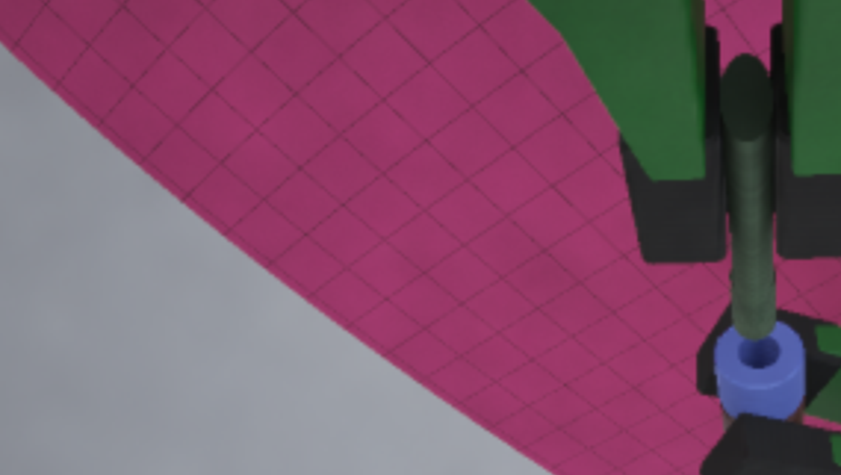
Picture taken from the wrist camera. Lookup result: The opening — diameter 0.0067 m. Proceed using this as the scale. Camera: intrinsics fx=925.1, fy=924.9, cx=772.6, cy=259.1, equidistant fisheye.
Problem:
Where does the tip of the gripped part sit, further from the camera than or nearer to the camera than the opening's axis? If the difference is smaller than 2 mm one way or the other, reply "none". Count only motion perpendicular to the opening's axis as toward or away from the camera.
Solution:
Nearer
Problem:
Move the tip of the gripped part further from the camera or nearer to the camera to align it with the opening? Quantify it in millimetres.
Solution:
3.6 mm further
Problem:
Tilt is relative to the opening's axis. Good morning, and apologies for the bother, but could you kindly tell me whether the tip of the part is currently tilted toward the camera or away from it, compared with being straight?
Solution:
Away
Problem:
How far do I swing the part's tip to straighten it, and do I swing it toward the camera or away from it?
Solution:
9°, toward the camera
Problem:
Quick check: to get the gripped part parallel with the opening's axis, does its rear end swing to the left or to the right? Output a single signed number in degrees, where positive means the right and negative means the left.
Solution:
-1
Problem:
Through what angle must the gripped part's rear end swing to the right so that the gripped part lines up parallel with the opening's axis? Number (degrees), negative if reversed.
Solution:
-1
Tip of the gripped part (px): (754, 322)
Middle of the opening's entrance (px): (758, 351)
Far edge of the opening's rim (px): (757, 334)
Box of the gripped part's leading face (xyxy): [733, 304, 776, 341]
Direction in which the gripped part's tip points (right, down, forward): [0.00, 0.56, 0.83]
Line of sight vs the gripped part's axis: 30°
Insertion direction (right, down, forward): [0.03, 0.69, 0.72]
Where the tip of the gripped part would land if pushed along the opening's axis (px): (757, 370)
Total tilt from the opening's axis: 9°
